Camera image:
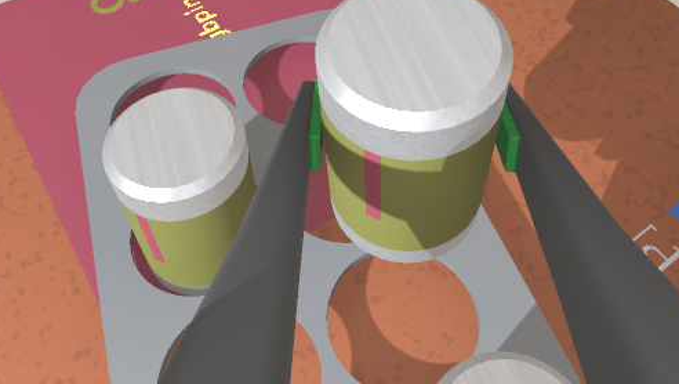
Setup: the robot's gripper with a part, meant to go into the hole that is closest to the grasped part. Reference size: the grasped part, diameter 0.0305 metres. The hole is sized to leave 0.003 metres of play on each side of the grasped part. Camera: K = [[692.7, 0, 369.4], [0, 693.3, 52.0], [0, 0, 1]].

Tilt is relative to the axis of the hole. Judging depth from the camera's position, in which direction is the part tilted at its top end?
Toward the camera's position

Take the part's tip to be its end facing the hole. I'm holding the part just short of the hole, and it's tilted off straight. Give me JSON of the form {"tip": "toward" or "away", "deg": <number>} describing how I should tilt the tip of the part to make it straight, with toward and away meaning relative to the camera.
{"tip": "toward", "deg": 3}

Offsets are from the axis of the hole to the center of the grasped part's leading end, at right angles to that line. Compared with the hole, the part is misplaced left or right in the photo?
Left

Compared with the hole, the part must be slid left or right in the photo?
Right

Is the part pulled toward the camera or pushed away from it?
pushed
